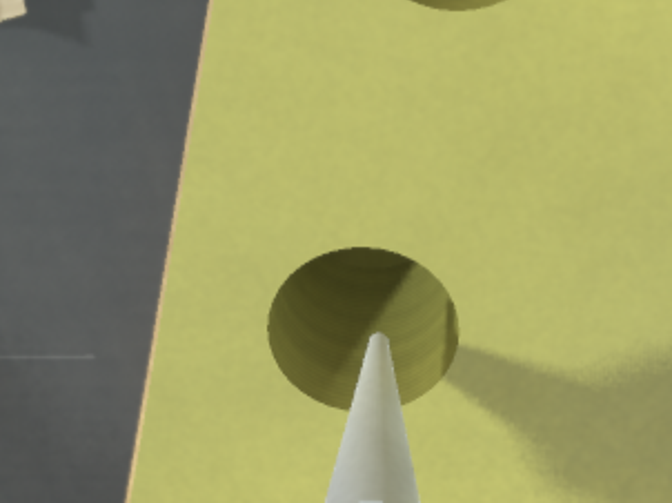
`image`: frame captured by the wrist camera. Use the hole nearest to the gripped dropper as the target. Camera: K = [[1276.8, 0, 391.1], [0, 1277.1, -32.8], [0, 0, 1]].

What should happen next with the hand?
It's lined up and straight, so push it straight in.
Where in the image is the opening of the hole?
(363, 331)
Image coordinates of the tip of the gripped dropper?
(378, 340)
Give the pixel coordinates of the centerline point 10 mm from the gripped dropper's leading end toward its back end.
(375, 433)
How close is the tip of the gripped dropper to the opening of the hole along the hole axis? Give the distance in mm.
1.8 mm
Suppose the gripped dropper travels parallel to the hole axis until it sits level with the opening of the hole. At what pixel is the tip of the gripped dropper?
(379, 326)
